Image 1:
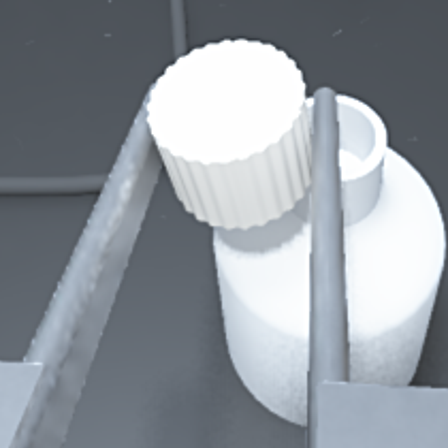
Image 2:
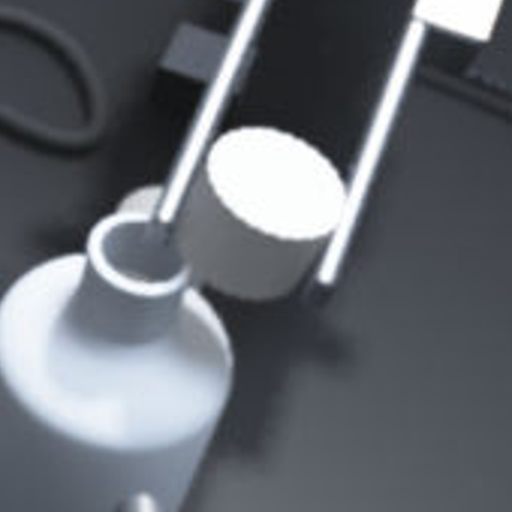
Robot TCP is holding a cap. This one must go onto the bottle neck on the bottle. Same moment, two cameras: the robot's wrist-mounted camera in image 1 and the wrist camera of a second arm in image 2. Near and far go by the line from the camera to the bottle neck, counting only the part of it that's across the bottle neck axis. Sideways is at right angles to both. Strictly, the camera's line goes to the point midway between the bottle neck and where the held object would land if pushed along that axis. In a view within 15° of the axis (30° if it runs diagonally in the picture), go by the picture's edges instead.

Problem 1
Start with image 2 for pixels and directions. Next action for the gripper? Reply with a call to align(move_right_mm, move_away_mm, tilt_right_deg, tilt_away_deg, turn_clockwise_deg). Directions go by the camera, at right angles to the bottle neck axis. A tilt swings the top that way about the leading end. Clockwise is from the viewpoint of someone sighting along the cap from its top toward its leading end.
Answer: align(-17.8, -8.6, -7, -1, 0)
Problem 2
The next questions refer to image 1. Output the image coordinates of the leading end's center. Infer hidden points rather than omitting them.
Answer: [244, 163]
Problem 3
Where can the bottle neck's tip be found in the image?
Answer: [332, 134]
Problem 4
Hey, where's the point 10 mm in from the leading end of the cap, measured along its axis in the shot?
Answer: [235, 131]
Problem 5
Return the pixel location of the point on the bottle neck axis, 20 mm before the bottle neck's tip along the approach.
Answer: [336, 65]
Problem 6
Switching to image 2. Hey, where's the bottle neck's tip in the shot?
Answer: [142, 251]
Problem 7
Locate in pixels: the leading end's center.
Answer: [238, 245]
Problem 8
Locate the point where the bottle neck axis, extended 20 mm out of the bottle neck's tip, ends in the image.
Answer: [164, 182]
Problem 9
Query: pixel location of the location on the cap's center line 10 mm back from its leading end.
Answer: [258, 213]
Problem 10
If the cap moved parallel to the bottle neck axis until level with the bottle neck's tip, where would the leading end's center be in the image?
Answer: [236, 251]
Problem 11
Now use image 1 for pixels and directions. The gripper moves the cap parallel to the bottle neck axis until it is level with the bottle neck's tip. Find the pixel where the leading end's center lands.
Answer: [244, 169]
